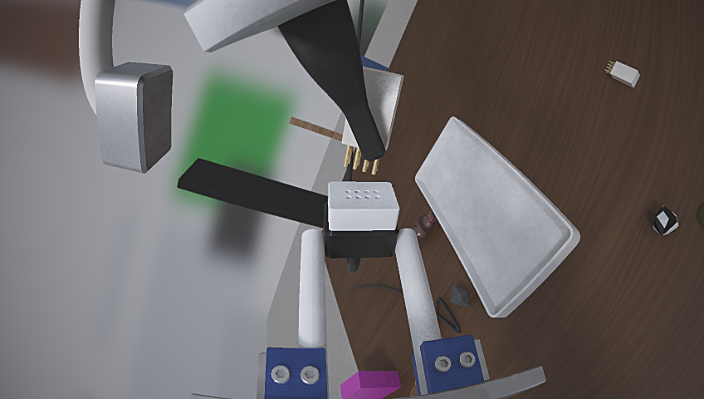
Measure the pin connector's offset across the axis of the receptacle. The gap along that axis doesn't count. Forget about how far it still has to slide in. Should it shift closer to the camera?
Yes

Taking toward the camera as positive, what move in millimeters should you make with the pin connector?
4 mm

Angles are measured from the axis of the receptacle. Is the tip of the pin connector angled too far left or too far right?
Too far left

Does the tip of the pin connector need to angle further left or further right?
Further right

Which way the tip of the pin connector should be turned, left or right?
It should be turned to the right.

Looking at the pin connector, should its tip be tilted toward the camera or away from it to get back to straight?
away

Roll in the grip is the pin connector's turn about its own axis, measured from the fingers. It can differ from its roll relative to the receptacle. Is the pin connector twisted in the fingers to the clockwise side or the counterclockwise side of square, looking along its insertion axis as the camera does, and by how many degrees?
the clockwise side, 22 degrees

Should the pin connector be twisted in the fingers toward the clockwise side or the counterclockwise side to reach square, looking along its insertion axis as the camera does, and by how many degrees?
the counterclockwise side, 22 degrees

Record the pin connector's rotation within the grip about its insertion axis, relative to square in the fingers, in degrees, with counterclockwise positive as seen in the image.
-22°

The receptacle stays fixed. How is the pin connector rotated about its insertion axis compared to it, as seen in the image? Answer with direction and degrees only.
clockwise 21 degrees

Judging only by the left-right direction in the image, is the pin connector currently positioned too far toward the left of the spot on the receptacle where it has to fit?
Yes

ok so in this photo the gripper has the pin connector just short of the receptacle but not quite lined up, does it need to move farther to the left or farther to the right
farther to the right

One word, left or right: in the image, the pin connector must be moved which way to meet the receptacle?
right
